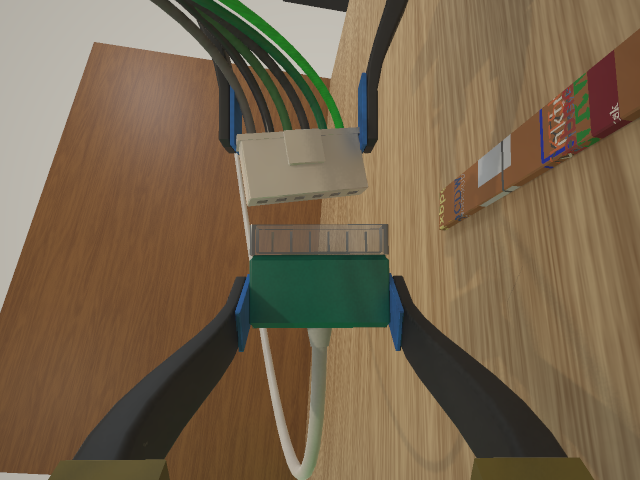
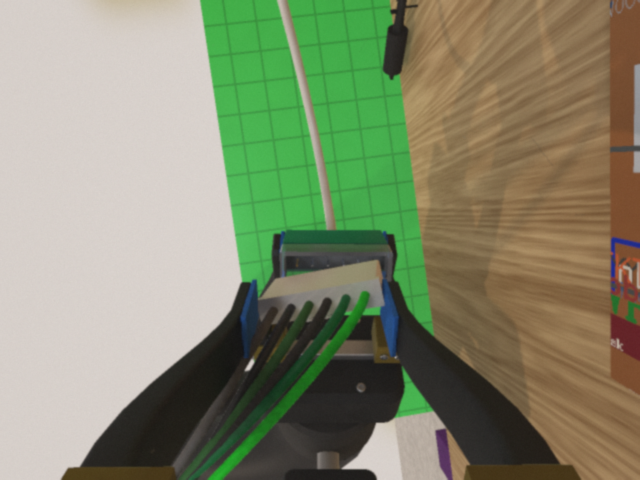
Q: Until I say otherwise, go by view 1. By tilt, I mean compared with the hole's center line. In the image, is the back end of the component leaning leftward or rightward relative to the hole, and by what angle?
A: Leftward, 9.5°
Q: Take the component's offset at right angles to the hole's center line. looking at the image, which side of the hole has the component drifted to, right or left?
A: left
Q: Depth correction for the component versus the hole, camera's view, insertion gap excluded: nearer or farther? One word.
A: farther
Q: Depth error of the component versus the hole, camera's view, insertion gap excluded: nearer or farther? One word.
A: nearer
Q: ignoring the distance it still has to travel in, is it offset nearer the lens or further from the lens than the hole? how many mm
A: nearer the lens, 1 mm
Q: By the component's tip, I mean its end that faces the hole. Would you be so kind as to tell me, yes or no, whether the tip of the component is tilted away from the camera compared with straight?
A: No
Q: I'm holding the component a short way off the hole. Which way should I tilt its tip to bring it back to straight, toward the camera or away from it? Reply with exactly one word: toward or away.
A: away
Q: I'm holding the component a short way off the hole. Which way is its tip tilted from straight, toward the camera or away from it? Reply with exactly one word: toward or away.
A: toward
